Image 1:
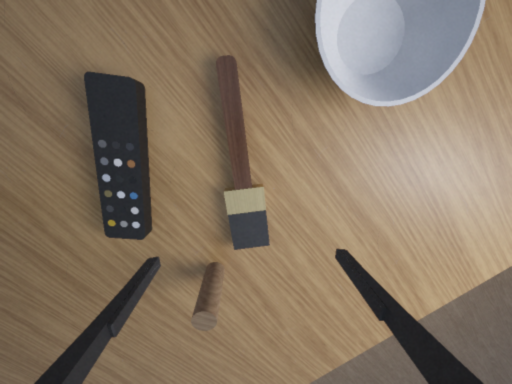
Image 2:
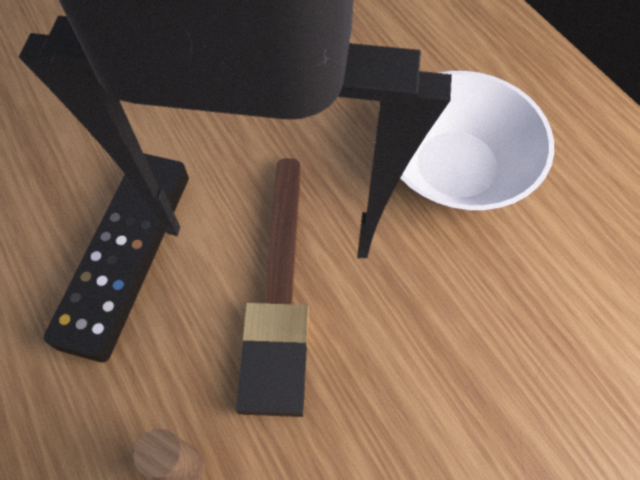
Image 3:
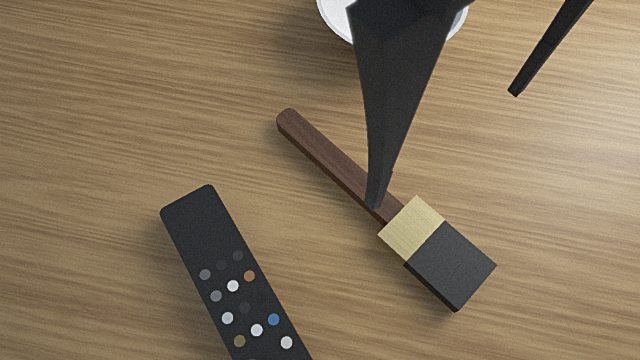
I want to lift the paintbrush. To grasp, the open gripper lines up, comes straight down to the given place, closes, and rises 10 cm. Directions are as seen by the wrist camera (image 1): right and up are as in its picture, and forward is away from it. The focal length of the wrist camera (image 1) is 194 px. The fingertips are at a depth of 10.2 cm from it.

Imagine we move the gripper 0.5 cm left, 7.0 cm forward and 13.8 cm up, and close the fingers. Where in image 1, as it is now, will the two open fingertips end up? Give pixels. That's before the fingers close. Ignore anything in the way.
[193, 75] and [297, 74]

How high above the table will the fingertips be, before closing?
1.0 cm

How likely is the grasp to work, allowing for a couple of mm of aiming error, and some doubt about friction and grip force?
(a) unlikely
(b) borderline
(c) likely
b

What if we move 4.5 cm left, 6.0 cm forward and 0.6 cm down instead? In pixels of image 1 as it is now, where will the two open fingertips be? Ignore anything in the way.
[141, 242] and [252, 238]

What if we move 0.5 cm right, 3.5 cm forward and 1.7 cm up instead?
[193, 218] and [322, 213]

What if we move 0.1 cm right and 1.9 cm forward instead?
[176, 250] and [324, 243]

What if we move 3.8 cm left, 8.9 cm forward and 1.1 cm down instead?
[166, 239] and [260, 235]
